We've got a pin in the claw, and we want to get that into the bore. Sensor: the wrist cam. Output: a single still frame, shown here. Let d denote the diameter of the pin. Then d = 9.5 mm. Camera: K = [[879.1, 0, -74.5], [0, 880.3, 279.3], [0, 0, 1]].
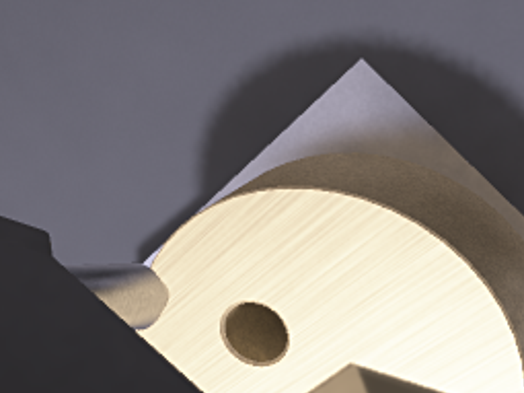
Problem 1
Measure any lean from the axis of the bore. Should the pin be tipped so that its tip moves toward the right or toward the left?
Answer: Its tip should move toward the left.
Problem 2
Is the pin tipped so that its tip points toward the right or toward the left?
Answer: Its tip points toward the right.
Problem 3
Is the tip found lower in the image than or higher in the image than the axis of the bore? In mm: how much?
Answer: Higher, 25 mm
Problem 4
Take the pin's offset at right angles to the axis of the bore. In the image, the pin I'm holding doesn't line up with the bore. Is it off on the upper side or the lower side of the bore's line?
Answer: upper
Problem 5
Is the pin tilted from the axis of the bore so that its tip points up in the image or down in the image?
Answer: Down
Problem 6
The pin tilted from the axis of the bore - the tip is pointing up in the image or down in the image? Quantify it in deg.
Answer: Down, 15°
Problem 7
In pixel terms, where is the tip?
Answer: [158, 294]
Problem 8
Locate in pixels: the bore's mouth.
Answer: [253, 333]
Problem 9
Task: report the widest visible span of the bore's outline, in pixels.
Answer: 67 px
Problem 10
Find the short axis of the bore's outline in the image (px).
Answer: 55 px
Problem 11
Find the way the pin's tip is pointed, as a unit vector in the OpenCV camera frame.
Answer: [0.74, -0.04, 0.67]
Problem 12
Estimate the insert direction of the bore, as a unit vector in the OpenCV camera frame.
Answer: [0.66, -0.33, 0.68]
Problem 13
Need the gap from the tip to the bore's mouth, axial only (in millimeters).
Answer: 43 mm
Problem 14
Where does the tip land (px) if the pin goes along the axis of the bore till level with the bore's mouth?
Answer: [275, 211]
